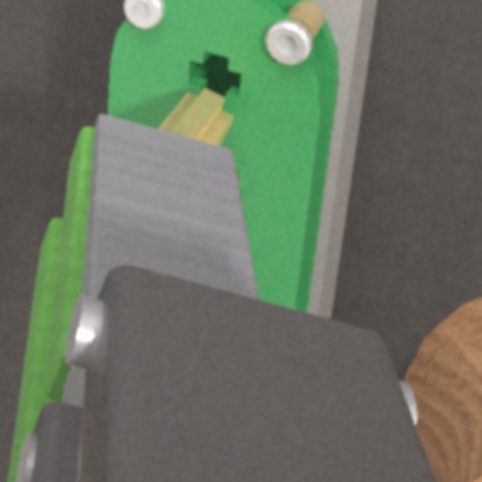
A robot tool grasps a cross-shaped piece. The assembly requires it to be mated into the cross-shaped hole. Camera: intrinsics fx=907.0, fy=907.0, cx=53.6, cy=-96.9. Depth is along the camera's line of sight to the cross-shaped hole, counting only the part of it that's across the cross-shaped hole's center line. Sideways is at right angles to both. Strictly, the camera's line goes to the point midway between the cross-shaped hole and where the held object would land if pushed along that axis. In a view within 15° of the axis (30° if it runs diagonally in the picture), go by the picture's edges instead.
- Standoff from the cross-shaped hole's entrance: 4 mm
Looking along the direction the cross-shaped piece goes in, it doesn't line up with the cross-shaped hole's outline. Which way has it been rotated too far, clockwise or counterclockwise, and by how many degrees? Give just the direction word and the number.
clockwise 14.7
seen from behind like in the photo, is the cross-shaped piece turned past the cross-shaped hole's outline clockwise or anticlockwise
clockwise
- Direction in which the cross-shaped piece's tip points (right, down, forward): [0.48, -0.26, 0.84]
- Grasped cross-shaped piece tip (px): (207, 113)
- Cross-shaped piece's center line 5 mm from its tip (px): (195, 128)
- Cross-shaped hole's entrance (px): (214, 78)
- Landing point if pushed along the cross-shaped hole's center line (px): (215, 102)
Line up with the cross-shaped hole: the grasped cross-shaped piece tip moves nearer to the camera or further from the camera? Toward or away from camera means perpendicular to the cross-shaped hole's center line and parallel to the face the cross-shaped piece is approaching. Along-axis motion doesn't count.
Nearer
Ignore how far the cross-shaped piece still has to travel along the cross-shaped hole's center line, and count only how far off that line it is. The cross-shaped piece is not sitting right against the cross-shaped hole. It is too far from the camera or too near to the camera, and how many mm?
Too far from the camera, by 3 mm.
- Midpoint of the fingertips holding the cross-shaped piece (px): (135, 211)
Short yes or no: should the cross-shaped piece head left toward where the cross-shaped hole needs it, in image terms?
Yes
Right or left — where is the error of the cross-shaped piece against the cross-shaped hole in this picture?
Right
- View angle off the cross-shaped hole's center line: 31.5 deg
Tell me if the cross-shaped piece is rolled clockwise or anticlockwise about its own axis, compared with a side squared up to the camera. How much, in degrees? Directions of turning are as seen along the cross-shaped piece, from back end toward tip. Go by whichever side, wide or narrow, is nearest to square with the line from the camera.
12.3 deg anticlockwise
